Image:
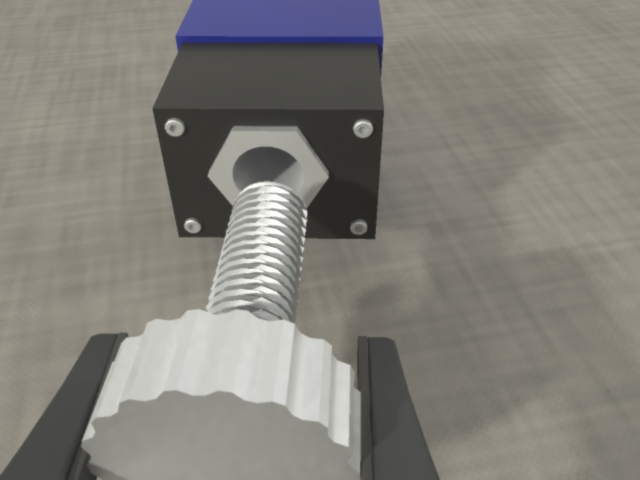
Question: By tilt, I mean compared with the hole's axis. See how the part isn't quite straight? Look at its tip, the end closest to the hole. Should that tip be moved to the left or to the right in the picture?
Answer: Left
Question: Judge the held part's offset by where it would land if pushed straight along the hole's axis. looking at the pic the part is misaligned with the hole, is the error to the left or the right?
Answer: to the right
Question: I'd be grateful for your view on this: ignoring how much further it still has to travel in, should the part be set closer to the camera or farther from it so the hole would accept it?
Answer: farther
